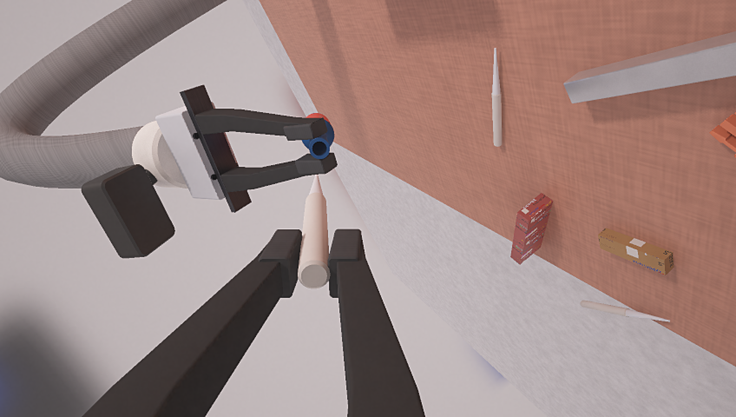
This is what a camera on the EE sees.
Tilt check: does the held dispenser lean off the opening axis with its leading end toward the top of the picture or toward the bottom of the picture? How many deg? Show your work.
Leading end at (316,175)
50 mm back along its center line: (316,200)
If it were straight, that would be at (318,196)
The difference has a component of 3.0 px toward the bottom of the picture
At about 1.98 px/mm, that's 3.0 / 1.98 = 1.5 mm
Its tail end leans asin(1.5 / 50) = 2° that way, so its leading end points toward the top of the picture
Final answer: up, 2°
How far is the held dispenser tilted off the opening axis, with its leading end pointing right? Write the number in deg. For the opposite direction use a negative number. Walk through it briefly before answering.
Leading end at (316,175)
50 mm back along its center line: (316,200)
If it were straight, that would be at (318,196)
The difference has a component of 2.1 px left
At about 2.06 px/mm, that's 2.1 / 2.06 = 1.0 mm
Its tail end leans asin(1.0 / 50) = 1° that way, so its leading end points right
Final answer: +1
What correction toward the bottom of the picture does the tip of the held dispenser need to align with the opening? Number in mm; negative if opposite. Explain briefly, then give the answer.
Leading end at (316,175), opening at (319,148)
Gap along the axis ≈ 4.7 mm
Pushed straight in, it lands at (316,174)
Its miss has a component of 25.5 px toward the bottom of the picture
Scale that way ≈ 1.62 px/mm
Offset = 25.5 / 1.62 = 15.7 mm
Final answer: -15.7
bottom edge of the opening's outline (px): (319,155)
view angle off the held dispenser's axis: 14°
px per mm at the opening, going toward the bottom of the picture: 1.7
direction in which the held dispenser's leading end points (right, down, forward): [-0.11, -0.32, 0.94]
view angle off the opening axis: 8°
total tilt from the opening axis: 2°
